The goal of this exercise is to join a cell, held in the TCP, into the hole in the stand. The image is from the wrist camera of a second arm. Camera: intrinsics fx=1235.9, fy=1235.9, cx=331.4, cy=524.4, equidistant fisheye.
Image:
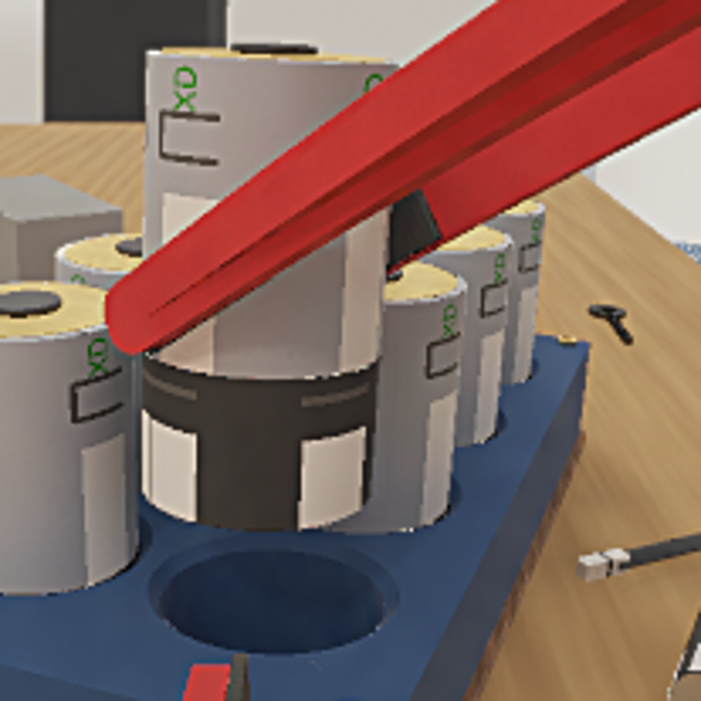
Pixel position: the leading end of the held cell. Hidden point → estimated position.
(256, 486)
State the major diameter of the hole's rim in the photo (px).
225 px
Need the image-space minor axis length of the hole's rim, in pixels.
108 px
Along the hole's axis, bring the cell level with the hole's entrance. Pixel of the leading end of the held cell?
(254, 588)
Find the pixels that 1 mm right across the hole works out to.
6.7
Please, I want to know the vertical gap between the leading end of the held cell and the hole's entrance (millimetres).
16.6 mm
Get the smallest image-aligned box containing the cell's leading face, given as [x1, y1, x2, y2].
[142, 446, 370, 533]
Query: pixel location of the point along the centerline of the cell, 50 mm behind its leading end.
(270, 135)
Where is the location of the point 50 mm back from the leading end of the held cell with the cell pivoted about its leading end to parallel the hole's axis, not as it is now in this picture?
(265, 137)
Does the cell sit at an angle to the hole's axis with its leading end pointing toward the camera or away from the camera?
toward
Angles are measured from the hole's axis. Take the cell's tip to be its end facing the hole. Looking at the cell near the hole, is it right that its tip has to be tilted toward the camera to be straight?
No
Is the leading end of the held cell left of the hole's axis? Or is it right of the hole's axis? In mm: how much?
left, 2.8 mm
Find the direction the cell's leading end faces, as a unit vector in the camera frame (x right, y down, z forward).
[-0.05, 0.91, 0.40]
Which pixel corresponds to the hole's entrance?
(273, 588)
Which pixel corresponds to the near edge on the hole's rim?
(273, 647)
